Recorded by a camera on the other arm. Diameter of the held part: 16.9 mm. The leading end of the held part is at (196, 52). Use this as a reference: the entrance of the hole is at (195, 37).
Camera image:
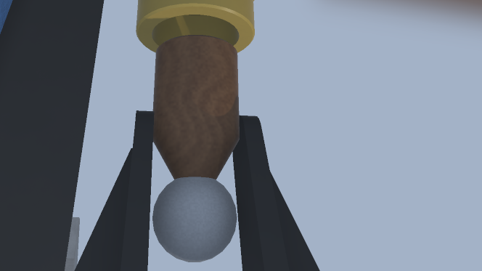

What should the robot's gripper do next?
It's lined up and straight, so push it straight in.
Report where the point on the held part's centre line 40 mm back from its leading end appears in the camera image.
(194, 261)
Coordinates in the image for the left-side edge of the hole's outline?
(152, 36)
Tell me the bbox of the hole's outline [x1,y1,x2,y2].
[152, 14, 238, 55]
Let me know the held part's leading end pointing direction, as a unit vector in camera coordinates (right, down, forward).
[0.00, -0.93, 0.36]
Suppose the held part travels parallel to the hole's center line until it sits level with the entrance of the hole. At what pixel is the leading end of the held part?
(197, 37)
